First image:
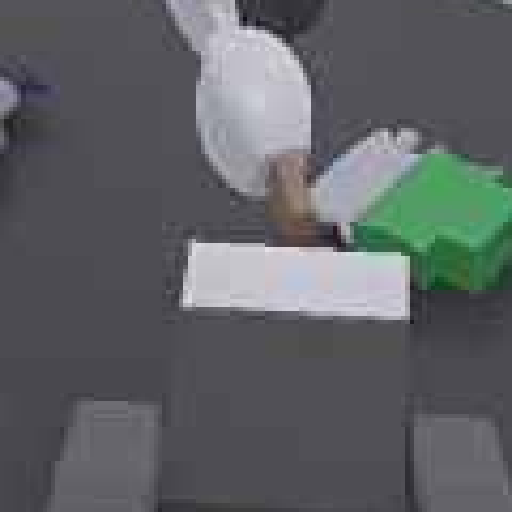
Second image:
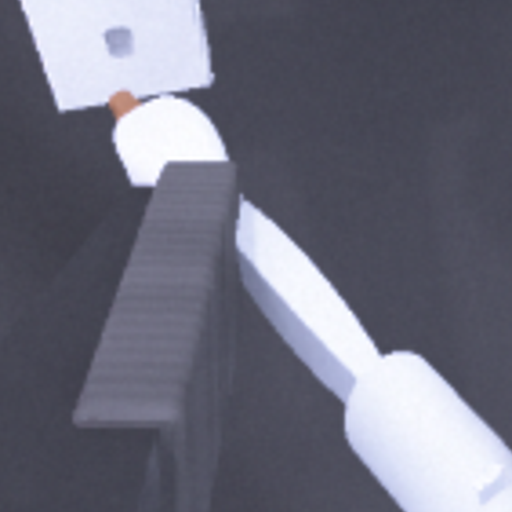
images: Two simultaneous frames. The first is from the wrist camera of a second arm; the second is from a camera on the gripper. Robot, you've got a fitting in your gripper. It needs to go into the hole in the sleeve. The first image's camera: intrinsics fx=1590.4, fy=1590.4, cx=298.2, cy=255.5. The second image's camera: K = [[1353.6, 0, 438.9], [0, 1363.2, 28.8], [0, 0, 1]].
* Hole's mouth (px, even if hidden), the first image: (296, 322)
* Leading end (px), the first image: (303, 225)
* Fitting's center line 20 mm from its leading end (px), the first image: (223, 43)
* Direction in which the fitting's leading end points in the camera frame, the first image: [0.35, 0.81, -0.48]
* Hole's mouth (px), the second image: (120, 42)
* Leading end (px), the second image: (122, 106)
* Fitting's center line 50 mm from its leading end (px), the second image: (421, 441)
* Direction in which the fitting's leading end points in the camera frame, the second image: [-0.58, -0.42, 0.70]
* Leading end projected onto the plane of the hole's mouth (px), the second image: (118, 35)
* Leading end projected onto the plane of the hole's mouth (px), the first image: (296, 313)
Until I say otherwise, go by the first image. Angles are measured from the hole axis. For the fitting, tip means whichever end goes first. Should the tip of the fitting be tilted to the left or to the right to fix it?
The tip should be tilted to the left.
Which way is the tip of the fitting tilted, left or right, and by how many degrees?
Right, 24 degrees
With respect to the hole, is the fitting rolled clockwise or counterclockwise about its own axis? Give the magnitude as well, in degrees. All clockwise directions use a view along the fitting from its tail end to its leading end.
Hard to tell from this view: probably between 14 deg clockwise and 17 deg counterclockwise. I'd look again from closer, or from another side.
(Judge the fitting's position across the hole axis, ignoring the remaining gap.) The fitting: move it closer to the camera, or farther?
Farther
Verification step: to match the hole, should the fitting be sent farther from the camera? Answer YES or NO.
YES
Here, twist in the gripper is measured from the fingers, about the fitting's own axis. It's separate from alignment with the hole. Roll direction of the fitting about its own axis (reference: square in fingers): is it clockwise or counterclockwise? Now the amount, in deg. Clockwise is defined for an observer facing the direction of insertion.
Can't tell exactly from this view: somewhere between 5 deg counterclockwise and 36 deg counterclockwise. I'd look again from closer, or from another side.
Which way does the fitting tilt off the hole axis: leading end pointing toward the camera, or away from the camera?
Away
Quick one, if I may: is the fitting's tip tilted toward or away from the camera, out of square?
Away
